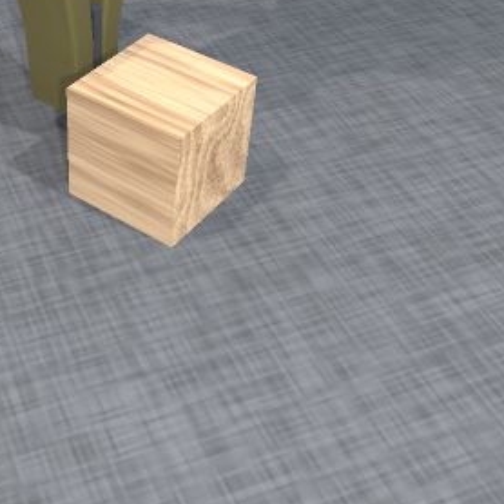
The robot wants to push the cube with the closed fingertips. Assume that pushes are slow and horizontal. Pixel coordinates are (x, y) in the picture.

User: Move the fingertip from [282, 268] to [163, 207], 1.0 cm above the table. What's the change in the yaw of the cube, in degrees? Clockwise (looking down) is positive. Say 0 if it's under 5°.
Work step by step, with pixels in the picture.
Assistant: In the picture, it goes mostly left.
The center of mass is at [159, 137]. Projected to the push's height, it's at [158, 162].
The push's line passes below the center of mass.
Pushing left, below the center of mass, turns it clockwise.
Answer: 13
